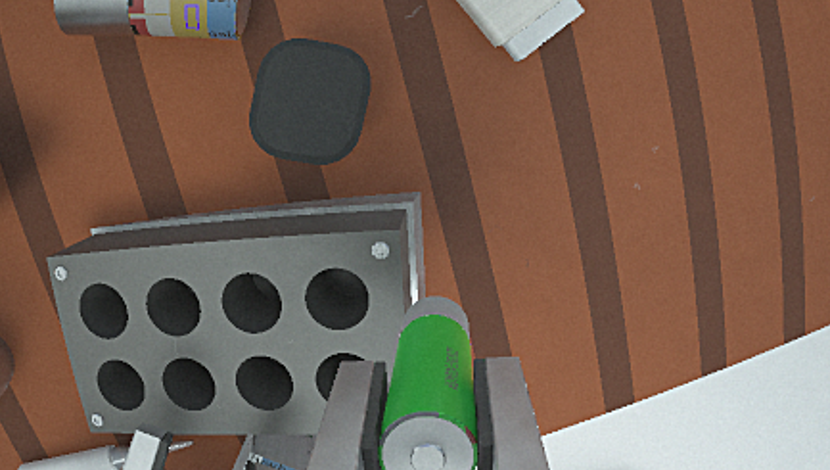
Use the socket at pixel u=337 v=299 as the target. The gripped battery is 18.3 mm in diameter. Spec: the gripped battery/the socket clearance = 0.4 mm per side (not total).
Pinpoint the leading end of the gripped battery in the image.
x=435, y=327
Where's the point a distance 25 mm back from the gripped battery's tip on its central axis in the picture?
x=433, y=364
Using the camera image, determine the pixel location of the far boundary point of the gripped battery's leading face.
x=426, y=356
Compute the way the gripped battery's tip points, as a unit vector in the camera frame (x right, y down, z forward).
[-0.01, -0.35, 0.94]
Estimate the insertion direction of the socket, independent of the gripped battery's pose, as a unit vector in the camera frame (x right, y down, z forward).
[-0.02, -0.36, 0.93]
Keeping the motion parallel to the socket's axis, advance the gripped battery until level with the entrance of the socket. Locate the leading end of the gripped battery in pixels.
x=435, y=315
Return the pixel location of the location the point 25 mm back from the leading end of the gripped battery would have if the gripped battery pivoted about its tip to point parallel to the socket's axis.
x=433, y=365
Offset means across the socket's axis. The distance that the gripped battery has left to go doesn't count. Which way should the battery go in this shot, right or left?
It should go left.
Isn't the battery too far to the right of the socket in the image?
Yes
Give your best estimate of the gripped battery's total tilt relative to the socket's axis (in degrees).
0
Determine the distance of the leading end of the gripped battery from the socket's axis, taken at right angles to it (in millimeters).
29.0
